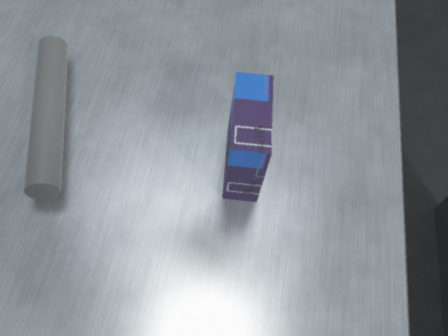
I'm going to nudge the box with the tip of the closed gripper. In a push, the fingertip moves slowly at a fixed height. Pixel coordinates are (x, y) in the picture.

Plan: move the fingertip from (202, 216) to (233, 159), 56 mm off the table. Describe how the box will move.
It slides along with almost no turn.
